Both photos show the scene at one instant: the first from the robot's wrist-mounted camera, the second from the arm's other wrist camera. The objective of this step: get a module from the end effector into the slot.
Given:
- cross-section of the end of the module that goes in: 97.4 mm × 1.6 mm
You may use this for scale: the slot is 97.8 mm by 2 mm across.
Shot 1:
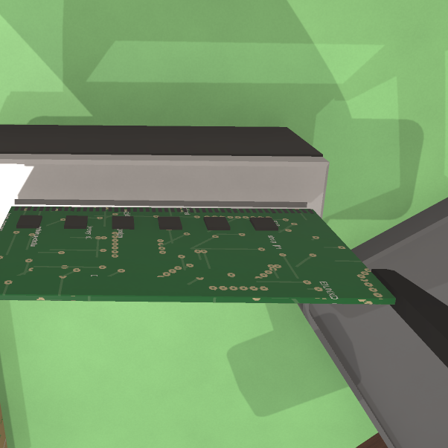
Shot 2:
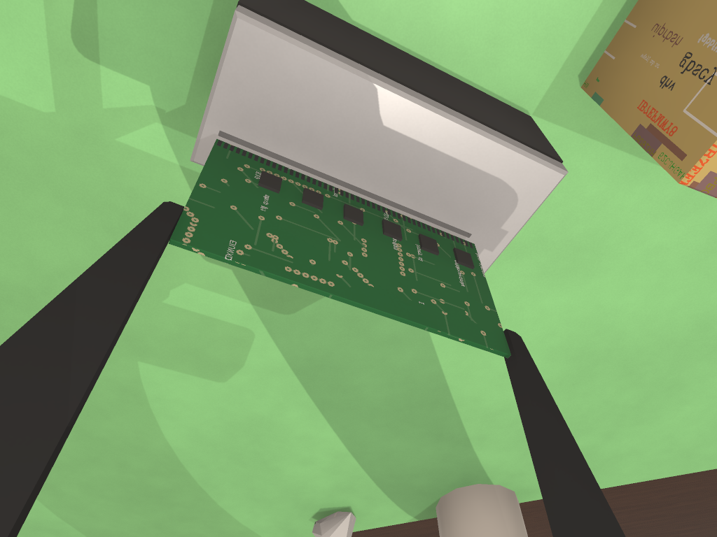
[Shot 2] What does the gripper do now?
It's lined up and straight, so slide it straight in.
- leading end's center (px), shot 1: (161, 209)
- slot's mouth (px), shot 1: (160, 203)
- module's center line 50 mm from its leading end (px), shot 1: (178, 289)
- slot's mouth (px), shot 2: (354, 188)
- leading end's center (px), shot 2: (354, 197)
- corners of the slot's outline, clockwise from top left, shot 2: (226, 133), (467, 232), (464, 236), (224, 138)
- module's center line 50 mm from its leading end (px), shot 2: (357, 294)
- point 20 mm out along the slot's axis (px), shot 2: (355, 220)
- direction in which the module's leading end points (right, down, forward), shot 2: [-0.02, -0.63, 0.78]
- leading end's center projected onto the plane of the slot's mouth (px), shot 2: (354, 188)
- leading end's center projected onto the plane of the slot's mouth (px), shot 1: (160, 203)
